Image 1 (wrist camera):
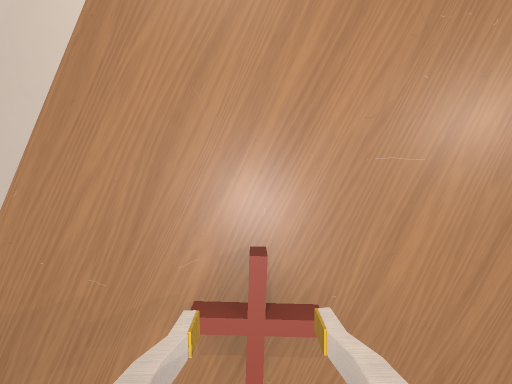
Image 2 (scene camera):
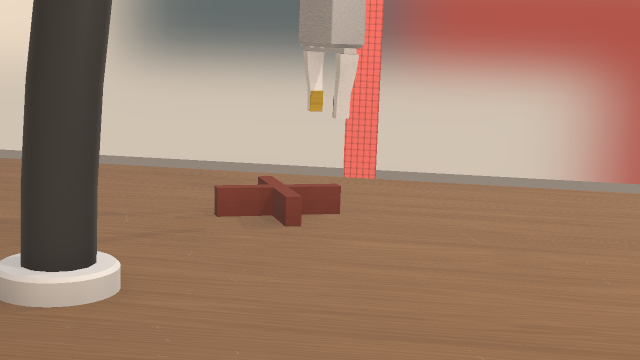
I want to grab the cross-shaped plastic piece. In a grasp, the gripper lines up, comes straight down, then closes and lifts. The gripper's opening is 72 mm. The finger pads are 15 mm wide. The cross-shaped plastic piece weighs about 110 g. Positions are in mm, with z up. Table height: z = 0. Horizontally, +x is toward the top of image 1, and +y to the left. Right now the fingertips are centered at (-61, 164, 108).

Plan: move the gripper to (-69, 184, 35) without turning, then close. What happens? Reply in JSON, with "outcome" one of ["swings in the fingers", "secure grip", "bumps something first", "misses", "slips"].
{"outcome": "misses"}

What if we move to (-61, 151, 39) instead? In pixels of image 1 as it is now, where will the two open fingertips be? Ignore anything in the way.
(230, 277) and (312, 275)

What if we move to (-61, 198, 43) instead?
(175, 279) and (258, 277)

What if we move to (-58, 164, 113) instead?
(198, 321) and (316, 319)

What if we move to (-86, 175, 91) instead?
(189, 342) and (292, 340)
